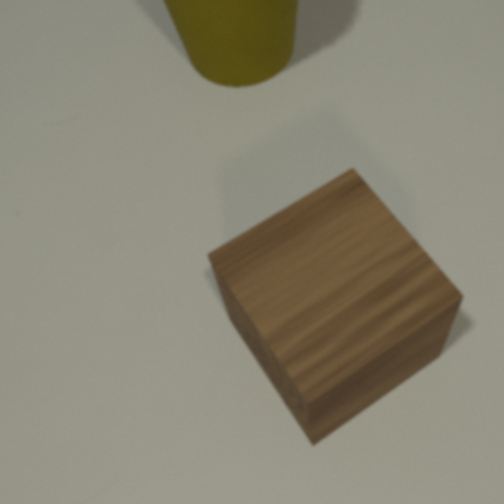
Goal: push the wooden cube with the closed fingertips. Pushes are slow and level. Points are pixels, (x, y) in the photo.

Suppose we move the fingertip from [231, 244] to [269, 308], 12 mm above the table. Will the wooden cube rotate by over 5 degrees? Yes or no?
Yes
